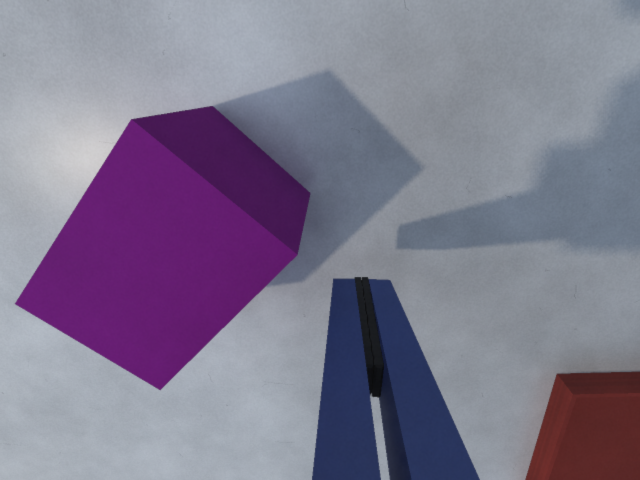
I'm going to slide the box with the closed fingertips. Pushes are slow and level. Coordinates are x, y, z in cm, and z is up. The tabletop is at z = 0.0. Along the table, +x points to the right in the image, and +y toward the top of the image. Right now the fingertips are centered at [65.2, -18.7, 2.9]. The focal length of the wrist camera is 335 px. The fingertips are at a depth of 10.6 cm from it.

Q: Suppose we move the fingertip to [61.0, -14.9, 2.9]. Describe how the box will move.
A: It slides, and turns counterclockwise by about 45° (seen from above).
